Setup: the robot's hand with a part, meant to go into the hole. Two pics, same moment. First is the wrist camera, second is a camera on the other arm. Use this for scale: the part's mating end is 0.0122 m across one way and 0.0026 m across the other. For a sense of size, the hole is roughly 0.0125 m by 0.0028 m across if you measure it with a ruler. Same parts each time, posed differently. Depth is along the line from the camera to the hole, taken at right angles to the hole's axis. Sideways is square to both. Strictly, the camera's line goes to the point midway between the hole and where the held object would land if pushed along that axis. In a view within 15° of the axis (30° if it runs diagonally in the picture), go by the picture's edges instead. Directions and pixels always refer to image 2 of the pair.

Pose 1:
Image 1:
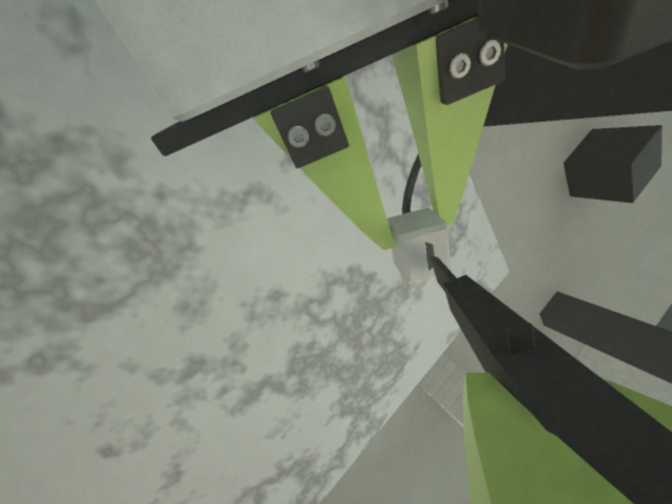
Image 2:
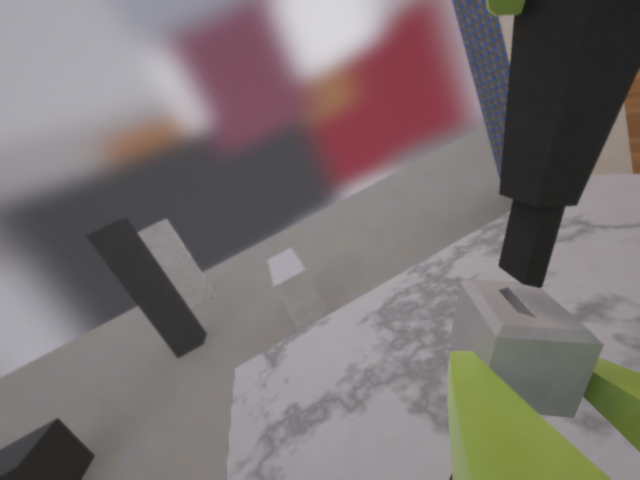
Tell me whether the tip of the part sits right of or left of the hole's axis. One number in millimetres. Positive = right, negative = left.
-1
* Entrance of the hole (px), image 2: [514, 300]
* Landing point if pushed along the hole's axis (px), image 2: [510, 295]
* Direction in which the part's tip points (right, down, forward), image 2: [0.02, 0.94, 0.35]

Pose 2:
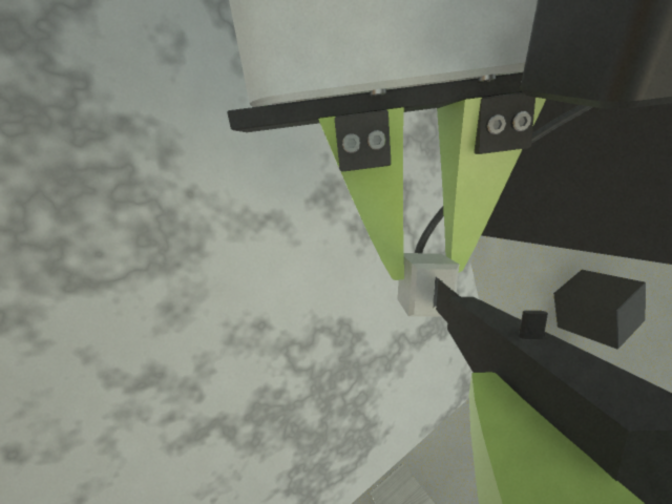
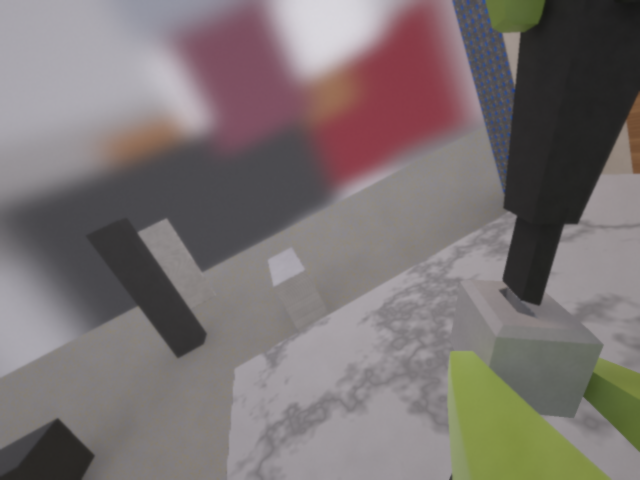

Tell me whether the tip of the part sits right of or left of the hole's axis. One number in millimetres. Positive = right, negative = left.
0
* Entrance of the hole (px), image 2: [514, 300]
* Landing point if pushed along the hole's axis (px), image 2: [514, 300]
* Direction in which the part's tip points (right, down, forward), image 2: [0.02, 0.94, 0.35]

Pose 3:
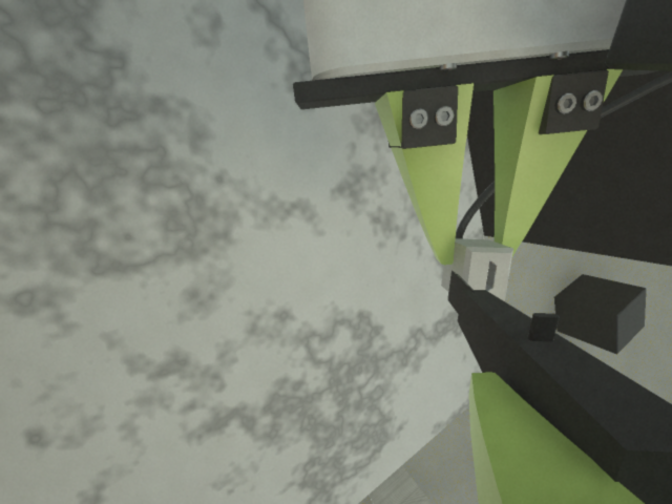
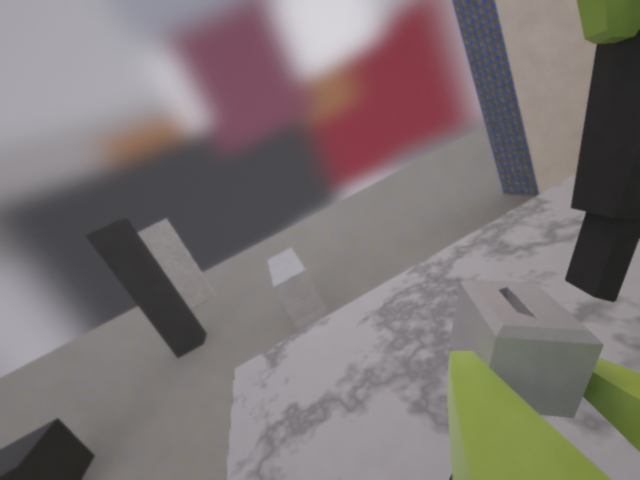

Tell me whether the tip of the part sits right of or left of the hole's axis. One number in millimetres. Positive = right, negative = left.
11
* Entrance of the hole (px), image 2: [514, 300]
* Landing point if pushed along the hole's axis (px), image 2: [581, 297]
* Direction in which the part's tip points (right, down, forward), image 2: [-0.05, 0.96, 0.28]

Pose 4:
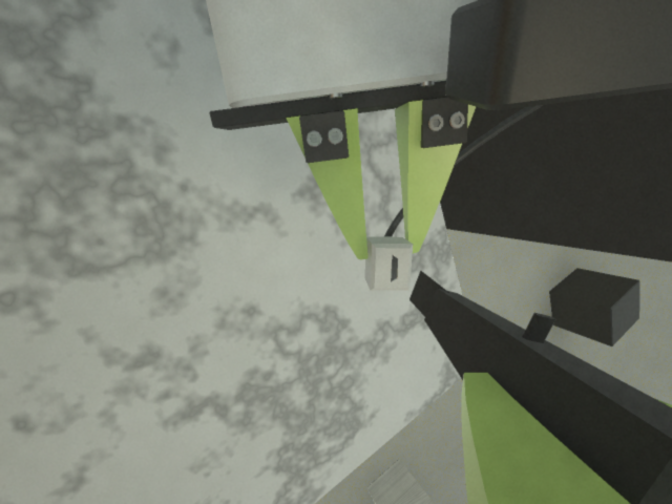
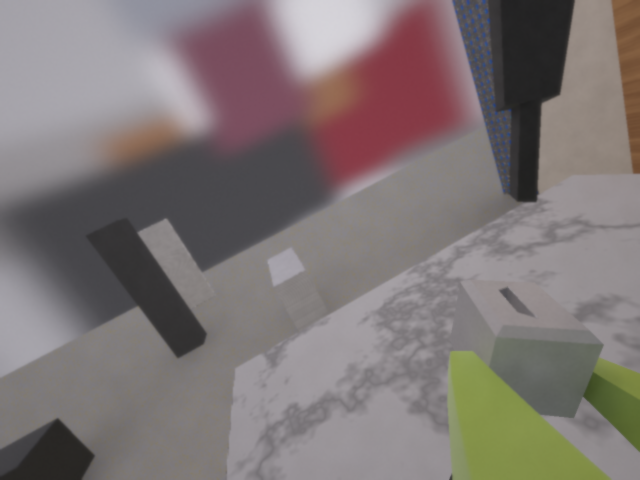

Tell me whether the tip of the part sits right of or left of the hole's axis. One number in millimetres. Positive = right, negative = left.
-3
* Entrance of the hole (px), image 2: [514, 300]
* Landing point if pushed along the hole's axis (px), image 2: [497, 299]
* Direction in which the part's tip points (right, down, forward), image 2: [0.15, 0.96, 0.25]

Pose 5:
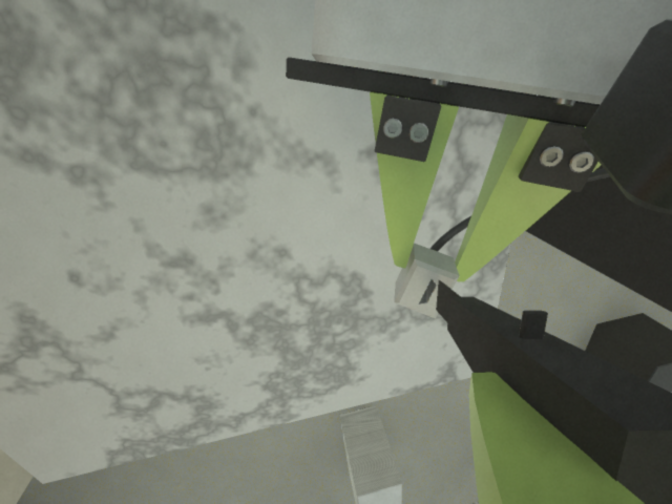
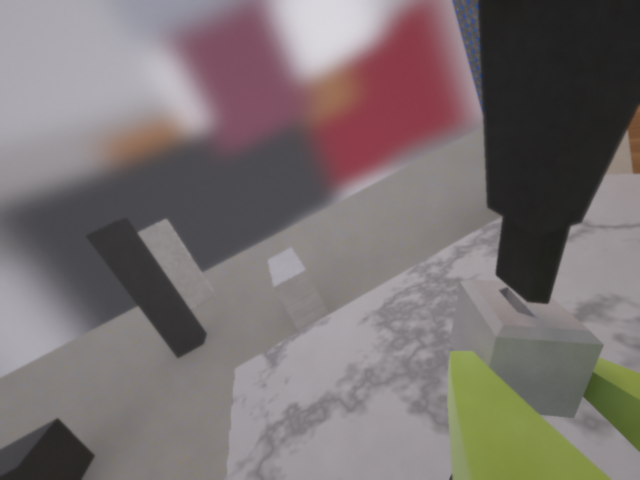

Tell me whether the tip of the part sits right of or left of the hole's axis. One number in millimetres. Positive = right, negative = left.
0
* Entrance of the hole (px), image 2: [514, 300]
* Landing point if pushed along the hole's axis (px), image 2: [510, 310]
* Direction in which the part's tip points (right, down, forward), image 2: [0.23, 0.82, 0.53]
